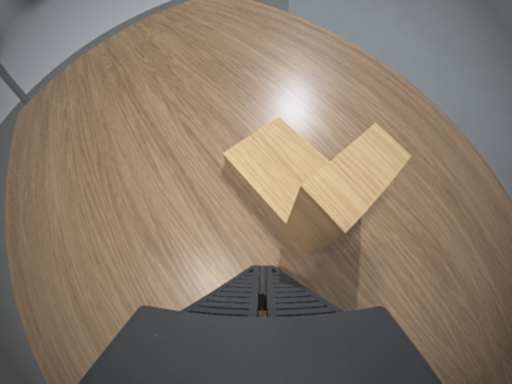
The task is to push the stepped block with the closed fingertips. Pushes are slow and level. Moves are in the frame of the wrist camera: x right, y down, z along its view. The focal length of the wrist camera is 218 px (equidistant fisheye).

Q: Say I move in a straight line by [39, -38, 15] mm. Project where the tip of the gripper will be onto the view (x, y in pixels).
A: [321, 209]

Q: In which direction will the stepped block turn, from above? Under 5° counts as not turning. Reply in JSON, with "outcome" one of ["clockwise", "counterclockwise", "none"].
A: {"outcome": "counterclockwise"}
